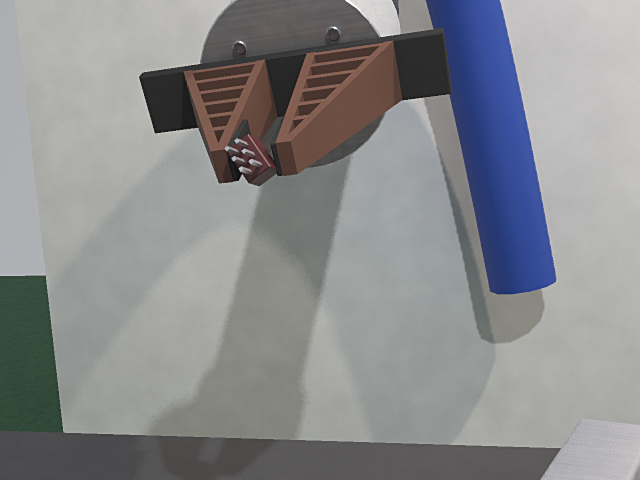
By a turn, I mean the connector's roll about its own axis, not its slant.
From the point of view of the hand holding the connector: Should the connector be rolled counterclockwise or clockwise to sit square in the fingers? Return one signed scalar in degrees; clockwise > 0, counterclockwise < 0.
-30
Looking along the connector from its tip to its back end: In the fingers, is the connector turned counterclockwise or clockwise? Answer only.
Counterclockwise
